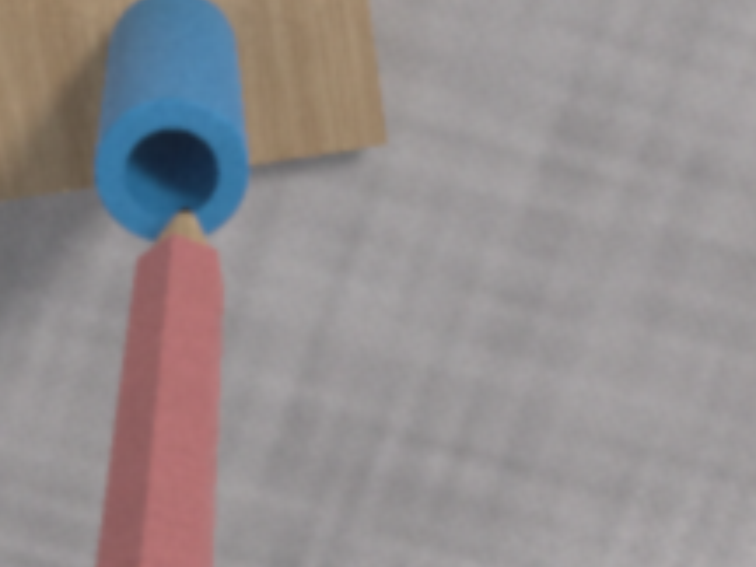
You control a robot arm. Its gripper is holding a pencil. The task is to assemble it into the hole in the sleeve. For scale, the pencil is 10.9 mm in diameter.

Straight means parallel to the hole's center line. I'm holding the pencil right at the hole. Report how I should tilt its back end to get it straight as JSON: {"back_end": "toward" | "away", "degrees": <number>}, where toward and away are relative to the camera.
{"back_end": "toward", "degrees": 6}
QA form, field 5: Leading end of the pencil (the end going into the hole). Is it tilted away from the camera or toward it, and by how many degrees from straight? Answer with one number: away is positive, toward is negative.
-6°
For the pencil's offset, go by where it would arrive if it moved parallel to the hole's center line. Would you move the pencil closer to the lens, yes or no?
Yes
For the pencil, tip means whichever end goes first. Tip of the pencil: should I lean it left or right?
Left.
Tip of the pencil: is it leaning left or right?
Right.
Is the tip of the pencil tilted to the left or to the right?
The tip is tilted to the right.
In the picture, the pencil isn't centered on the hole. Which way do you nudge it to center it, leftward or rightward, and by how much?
Leftward, 1.7 mm
